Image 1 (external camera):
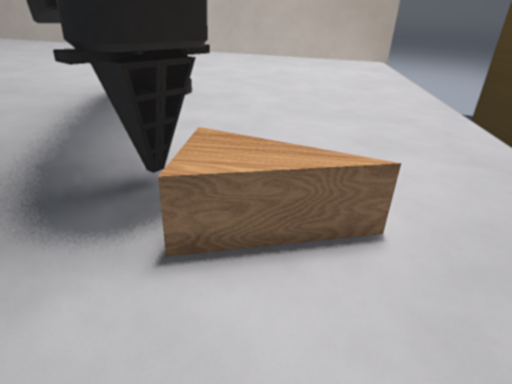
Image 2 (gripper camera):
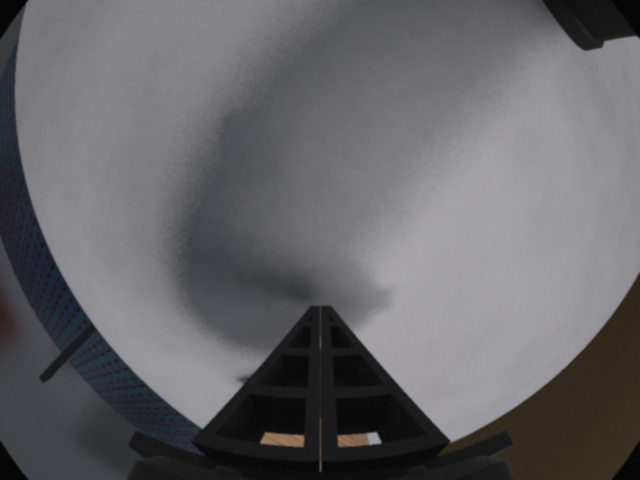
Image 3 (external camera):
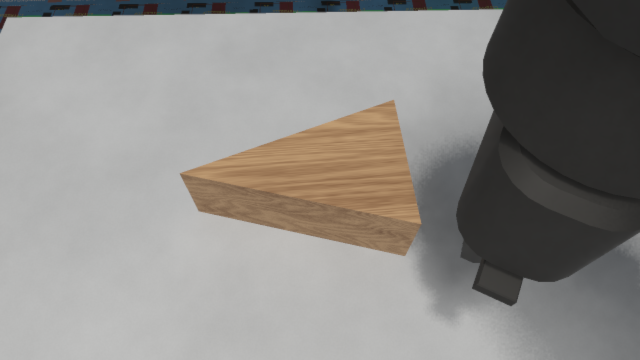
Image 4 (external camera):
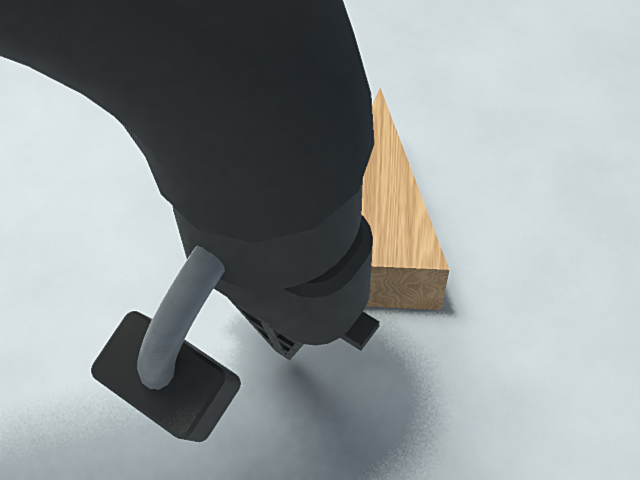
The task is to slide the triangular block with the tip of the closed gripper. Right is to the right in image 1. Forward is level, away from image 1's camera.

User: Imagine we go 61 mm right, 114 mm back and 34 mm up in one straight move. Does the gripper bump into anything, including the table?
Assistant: Yes
